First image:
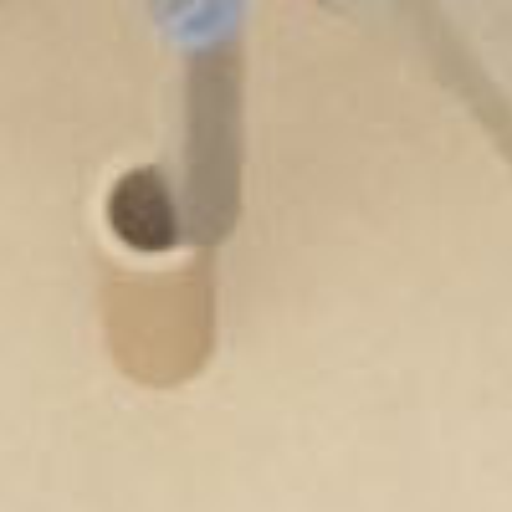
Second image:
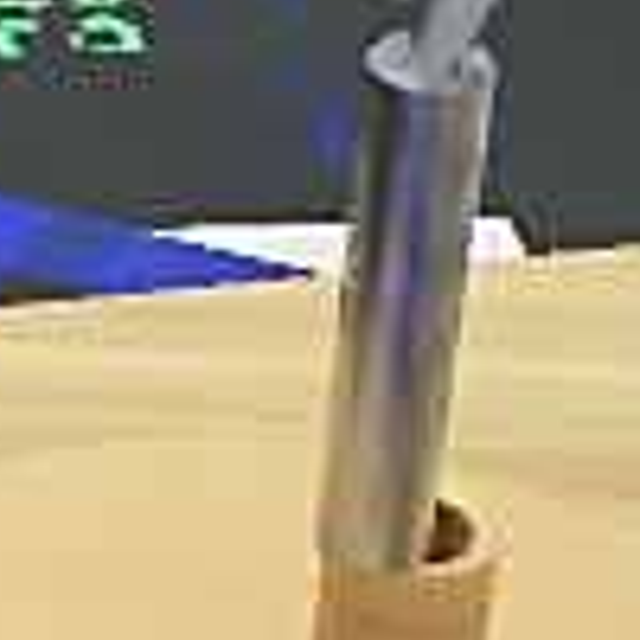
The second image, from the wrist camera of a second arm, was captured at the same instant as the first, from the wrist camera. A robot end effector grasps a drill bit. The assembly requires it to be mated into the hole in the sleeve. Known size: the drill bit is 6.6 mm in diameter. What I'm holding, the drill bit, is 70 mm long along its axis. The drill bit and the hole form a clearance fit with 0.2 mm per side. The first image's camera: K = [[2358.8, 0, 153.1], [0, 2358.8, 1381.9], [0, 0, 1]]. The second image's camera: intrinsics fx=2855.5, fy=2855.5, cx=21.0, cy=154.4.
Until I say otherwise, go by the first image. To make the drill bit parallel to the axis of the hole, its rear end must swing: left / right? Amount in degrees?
left, 0.7 degrees
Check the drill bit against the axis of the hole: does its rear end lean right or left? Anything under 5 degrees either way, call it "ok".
ok
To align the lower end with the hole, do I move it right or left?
left
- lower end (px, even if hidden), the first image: [199, 211]
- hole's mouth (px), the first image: [150, 206]
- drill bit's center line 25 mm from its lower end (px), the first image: [198, 43]
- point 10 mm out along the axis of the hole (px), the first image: [146, 145]
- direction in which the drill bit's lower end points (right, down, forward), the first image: [0.02, -0.03, 1.00]
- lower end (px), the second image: [370, 548]
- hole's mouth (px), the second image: [414, 523]
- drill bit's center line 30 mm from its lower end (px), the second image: [430, 75]
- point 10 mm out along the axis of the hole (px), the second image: [434, 376]
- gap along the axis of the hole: 0 mm
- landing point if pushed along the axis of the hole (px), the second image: [370, 551]
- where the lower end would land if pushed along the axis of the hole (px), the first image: [199, 212]
